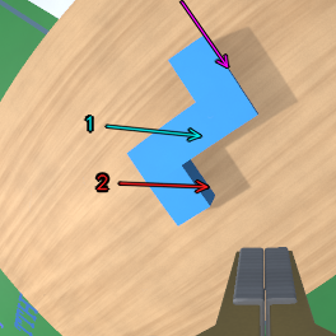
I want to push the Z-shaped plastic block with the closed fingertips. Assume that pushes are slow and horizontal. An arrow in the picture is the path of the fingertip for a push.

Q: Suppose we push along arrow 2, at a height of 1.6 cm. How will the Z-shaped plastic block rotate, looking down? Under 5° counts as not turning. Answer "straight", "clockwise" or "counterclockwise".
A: counterclockwise
